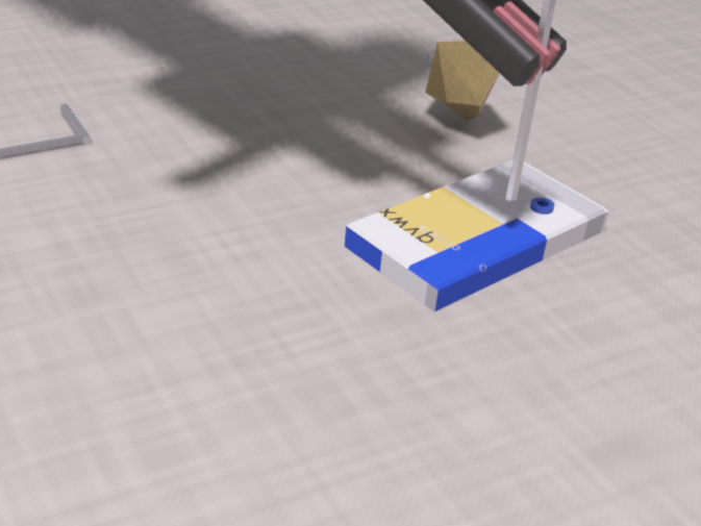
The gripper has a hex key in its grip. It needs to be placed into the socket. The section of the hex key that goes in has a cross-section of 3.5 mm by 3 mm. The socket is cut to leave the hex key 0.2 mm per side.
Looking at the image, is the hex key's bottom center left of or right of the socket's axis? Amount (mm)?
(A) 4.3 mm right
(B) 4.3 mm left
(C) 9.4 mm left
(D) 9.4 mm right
C
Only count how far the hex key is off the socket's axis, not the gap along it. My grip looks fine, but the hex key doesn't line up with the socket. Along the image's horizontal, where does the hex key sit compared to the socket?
To the left of it.
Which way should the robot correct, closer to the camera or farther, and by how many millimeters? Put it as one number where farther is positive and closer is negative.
+16.3 mm
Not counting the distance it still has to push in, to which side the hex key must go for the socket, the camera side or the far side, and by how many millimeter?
To the far side, 16.3 mm.
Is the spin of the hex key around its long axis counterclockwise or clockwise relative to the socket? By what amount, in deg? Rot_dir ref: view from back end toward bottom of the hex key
Unclear from this view: probably between 25° clockwise and 15° counterclockwise. I'd look again from closer, or from another side.
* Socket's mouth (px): (542, 203)
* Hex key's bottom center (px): (510, 198)
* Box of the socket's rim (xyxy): [536, 200, 549, 206]
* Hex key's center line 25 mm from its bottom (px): (526, 119)
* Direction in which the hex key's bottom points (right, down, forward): [-0.07, 0.79, 0.61]
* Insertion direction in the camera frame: [-0.07, 0.79, 0.61]
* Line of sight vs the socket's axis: 60°
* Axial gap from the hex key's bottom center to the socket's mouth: 9.0 mm
